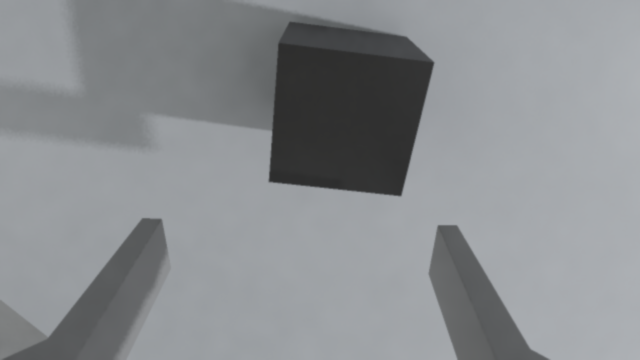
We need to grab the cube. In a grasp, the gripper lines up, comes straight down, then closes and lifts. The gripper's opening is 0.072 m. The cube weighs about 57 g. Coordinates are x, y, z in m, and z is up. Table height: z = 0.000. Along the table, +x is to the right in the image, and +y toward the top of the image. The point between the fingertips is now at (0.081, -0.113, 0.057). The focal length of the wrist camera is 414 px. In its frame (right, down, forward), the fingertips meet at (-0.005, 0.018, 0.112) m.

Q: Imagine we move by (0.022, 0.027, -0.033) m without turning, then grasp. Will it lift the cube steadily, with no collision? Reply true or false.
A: true

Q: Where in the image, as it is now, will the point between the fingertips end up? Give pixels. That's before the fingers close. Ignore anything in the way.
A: (373, 113)

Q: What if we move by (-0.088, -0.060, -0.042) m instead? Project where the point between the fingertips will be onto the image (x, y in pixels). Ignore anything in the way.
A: (102, 300)

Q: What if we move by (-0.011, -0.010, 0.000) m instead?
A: (262, 277)

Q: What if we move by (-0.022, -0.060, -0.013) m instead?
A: (244, 357)

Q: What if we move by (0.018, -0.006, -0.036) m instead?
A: (355, 200)

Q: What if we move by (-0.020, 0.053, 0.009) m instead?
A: (186, 54)

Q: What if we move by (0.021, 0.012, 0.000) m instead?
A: (380, 209)
